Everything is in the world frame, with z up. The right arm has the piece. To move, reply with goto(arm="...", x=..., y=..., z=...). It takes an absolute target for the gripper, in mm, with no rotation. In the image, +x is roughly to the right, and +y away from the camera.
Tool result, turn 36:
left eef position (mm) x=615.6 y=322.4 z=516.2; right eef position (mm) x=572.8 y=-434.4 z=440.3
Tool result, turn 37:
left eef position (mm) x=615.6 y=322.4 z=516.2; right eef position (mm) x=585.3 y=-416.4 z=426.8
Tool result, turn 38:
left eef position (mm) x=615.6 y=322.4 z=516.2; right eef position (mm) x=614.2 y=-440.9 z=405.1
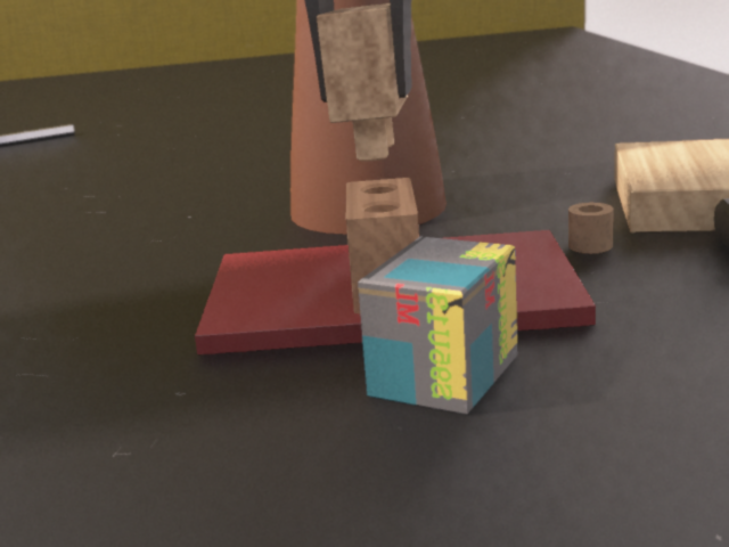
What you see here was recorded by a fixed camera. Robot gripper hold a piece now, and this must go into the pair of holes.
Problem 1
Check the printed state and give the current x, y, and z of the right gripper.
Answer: x=614.2 y=-440.9 z=405.1

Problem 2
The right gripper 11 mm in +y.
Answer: goto(arm="right", x=614.2, y=-429.9, z=405.1)
